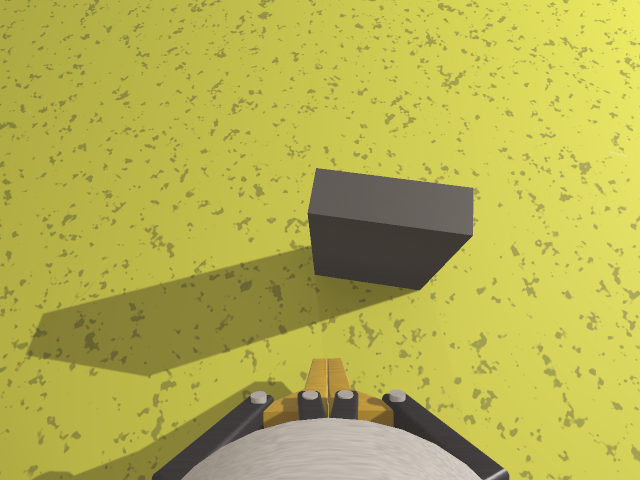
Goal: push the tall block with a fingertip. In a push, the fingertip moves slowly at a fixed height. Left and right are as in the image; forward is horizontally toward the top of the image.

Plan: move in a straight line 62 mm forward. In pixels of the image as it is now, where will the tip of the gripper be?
(327, 235)

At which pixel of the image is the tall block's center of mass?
(377, 240)

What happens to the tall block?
It slides, and turns clockwise by about 25° (seen from above).

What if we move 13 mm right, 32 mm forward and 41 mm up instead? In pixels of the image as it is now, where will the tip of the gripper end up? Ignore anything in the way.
(366, 272)

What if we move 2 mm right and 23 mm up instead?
(332, 381)

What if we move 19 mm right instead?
(376, 382)

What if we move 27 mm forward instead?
(327, 313)

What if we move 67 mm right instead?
(501, 382)
